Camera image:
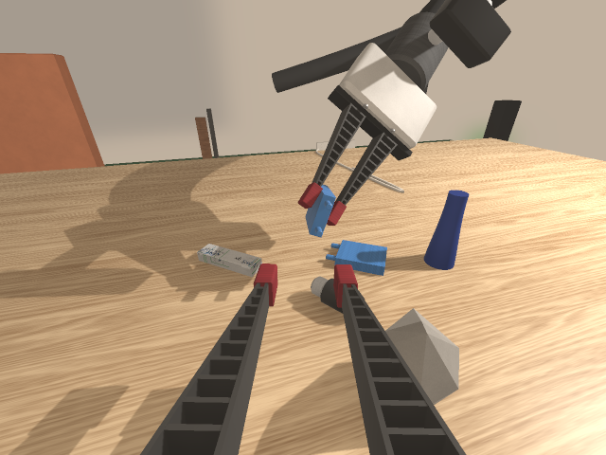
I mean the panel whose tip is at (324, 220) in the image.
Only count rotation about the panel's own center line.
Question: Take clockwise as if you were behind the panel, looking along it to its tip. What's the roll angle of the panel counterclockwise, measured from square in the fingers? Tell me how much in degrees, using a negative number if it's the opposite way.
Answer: -19

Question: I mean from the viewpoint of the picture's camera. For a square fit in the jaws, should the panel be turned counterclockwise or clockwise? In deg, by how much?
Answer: Clockwise, 19°

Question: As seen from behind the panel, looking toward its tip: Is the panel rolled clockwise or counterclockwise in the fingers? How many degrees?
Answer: Clockwise, 19°

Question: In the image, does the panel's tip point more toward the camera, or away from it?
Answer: Toward
